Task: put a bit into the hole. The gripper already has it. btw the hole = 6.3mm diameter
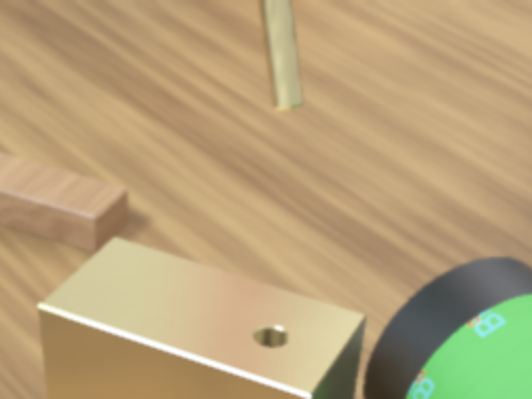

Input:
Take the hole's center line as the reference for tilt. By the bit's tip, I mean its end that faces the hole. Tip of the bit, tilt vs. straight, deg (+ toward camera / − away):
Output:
17°
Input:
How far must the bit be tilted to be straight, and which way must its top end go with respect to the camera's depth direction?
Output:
17 degrees, top end toward the camera
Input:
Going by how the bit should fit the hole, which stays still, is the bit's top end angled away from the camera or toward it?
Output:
The top end is angled 17 degrees away from the camera.
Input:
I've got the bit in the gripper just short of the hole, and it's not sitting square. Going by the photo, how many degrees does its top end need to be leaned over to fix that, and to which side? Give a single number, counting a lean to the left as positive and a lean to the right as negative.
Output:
-12°
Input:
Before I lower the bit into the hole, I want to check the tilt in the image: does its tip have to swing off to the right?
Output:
No
